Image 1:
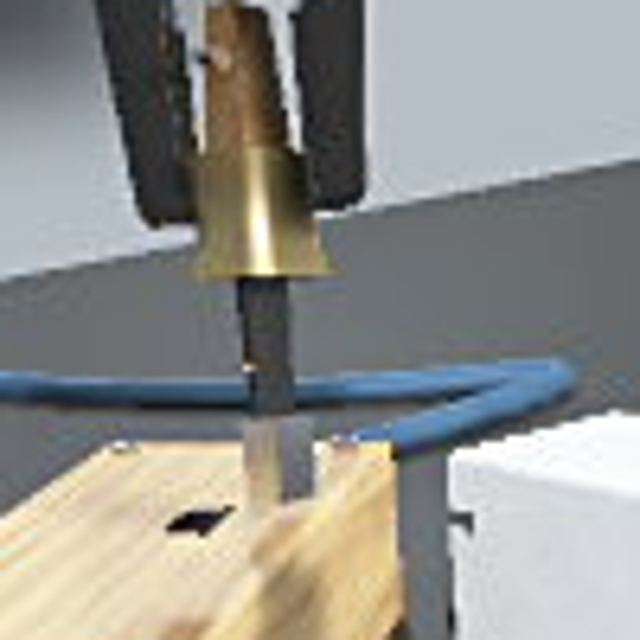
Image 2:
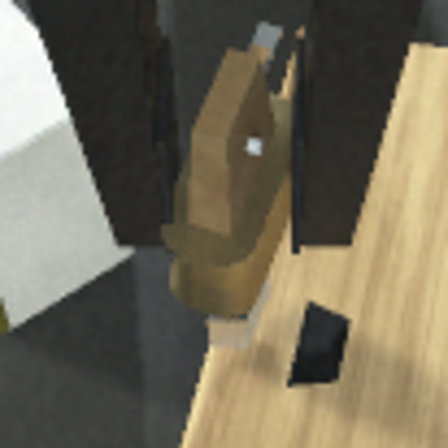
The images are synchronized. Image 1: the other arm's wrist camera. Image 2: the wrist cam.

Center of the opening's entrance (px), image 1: [197, 521]
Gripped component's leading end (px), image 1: [281, 501]
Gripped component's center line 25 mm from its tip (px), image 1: [263, 303]
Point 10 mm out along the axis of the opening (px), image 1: [190, 445]
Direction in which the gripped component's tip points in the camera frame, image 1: [0.08, 0.99, 0.09]
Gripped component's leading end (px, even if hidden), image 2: [242, 315]
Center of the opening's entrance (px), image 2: [321, 346]
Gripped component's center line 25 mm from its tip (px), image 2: [237, 240]
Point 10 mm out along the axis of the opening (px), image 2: [321, 308]
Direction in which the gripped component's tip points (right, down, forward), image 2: [0.02, 0.46, 0.89]
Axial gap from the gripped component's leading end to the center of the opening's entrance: 3 mm
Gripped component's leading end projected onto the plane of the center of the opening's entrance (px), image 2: [243, 325]
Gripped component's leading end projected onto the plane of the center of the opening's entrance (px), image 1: [283, 522]
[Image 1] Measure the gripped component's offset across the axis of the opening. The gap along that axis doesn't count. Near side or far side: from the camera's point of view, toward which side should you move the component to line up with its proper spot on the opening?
Far side
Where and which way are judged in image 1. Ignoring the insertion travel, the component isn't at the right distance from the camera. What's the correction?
Move it farther from the camera.
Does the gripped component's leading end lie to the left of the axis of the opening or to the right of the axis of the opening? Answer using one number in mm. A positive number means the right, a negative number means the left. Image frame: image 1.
+11
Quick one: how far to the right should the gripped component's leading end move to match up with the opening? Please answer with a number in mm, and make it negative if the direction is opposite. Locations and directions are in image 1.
-11
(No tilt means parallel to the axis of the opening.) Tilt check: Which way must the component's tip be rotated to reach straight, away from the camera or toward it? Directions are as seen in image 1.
The tip must be rotated 10° away from the camera.
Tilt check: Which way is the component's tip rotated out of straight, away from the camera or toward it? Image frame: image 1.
The tip is rotated 10° toward the camera.
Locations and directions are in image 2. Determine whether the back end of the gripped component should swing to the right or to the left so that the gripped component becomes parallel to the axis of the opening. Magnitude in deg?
Left, 1°
